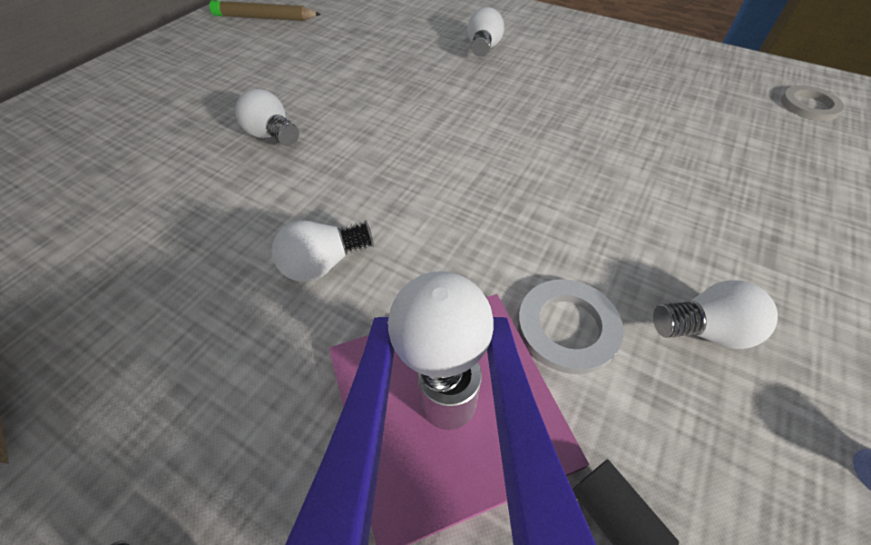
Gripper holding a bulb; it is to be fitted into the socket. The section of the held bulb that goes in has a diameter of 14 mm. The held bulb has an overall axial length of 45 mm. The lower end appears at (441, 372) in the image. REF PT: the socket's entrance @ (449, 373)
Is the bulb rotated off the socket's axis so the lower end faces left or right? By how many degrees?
0°
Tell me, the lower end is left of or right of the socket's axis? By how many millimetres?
2.8 mm left
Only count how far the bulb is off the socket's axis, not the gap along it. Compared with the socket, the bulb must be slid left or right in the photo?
Right
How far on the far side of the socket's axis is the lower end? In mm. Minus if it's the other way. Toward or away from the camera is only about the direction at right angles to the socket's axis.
-0.4
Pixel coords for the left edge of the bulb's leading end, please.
(420, 371)
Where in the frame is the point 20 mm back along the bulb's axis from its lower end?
(440, 342)
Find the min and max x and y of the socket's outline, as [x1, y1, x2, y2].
[427, 353, 471, 395]
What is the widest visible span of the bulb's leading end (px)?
41
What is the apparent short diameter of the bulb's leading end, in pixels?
39
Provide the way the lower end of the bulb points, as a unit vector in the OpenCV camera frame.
[0.01, 0.61, 0.79]
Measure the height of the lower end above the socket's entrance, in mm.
2.1
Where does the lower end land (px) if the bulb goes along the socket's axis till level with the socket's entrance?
(441, 374)
